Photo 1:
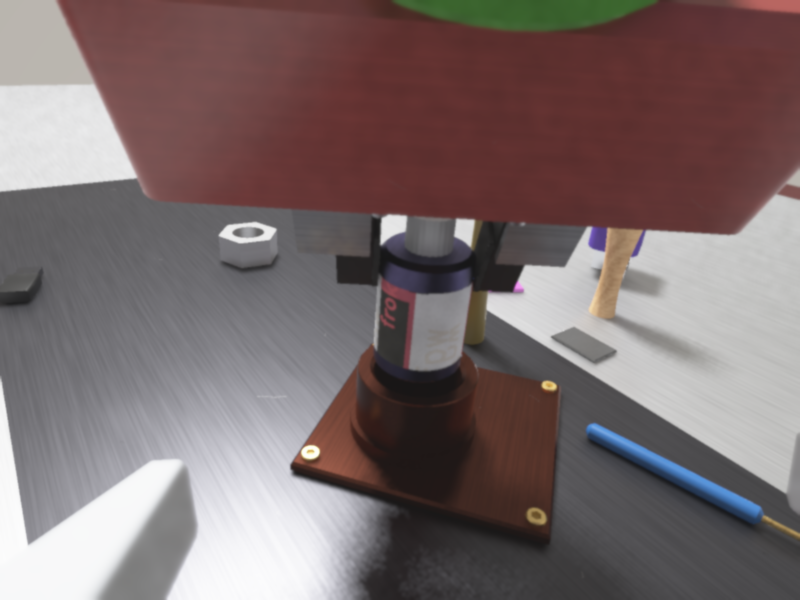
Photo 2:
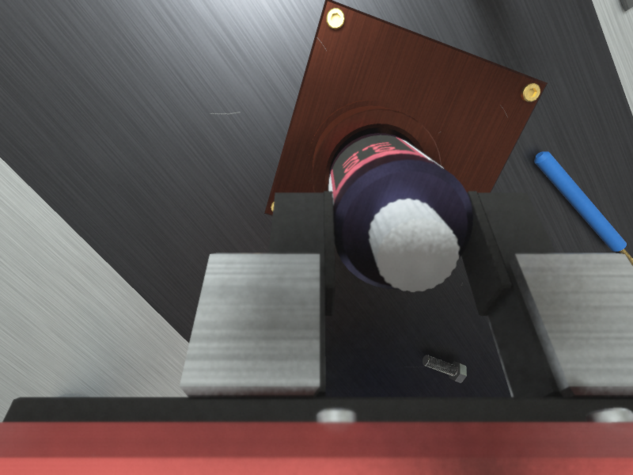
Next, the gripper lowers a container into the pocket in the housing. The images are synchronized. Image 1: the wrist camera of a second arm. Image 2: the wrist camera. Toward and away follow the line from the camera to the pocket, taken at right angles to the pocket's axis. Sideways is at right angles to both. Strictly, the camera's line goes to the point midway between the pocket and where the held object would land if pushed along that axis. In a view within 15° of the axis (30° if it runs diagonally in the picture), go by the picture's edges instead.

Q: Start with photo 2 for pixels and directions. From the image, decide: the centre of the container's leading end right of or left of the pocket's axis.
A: left

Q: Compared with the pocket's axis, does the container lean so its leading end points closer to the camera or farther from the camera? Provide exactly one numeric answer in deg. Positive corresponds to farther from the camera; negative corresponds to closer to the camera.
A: -1
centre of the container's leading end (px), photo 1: (416, 359)
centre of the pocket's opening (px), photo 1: (418, 367)
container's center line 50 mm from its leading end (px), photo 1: (429, 233)
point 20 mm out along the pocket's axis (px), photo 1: (422, 321)
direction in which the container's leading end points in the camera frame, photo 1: [-0.07, 0.87, 0.49]
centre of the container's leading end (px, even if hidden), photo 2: (375, 180)
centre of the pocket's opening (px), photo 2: (376, 177)
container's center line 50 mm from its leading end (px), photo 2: (409, 241)
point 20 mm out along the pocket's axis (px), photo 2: (386, 192)
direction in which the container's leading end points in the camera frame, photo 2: [0.00, -0.39, 0.92]
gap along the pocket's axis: 3.9 mm
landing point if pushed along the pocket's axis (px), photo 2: (373, 178)
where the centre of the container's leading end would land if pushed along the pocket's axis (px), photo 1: (415, 367)
